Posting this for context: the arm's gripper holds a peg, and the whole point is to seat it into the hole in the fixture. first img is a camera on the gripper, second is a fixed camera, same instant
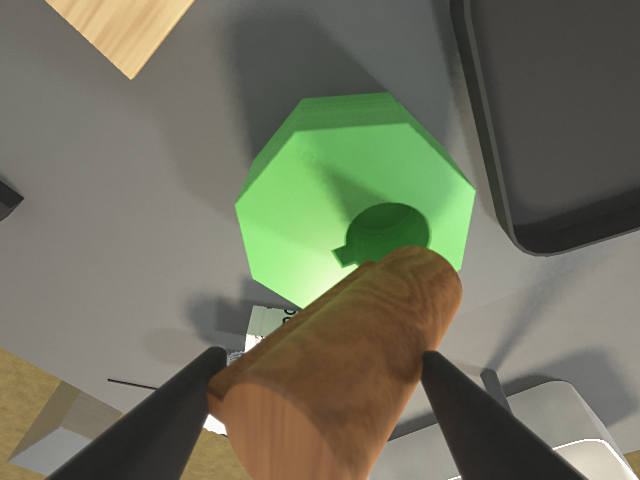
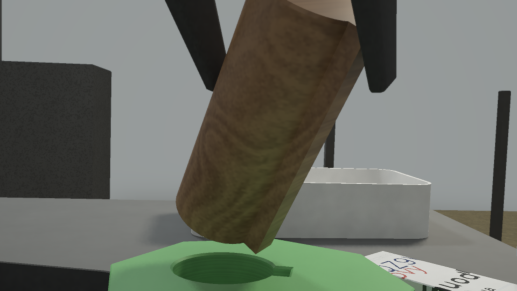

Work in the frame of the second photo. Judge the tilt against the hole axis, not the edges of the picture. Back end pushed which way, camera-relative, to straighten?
Away from the camera.
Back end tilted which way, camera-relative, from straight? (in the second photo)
Toward the camera.
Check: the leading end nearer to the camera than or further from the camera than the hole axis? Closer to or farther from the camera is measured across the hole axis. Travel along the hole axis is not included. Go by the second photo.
Further
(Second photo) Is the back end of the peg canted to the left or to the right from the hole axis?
Right
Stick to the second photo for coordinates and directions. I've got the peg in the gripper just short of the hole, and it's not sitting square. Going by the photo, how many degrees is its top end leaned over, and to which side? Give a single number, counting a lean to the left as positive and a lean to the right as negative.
-16°
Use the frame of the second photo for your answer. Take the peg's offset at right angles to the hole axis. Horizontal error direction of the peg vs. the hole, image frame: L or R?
L
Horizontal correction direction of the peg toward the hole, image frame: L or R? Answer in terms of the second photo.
R
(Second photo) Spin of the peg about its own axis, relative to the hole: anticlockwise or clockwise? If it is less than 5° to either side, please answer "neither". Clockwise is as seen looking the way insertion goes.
Clockwise
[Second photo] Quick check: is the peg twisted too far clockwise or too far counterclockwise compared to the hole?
clockwise
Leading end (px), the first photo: (417,285)
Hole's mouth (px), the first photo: (387,240)
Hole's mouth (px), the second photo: (223,266)
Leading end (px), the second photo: (219,211)
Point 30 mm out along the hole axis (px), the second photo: (225,196)
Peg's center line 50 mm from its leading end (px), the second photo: (256,123)
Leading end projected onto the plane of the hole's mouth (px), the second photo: (218,254)
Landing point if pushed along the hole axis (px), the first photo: (410,259)
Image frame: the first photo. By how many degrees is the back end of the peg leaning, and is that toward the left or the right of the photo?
26°, toward the left.
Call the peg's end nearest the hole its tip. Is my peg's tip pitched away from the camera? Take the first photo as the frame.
Yes.
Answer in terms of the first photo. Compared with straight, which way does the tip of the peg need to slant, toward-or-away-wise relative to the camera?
Toward the camera
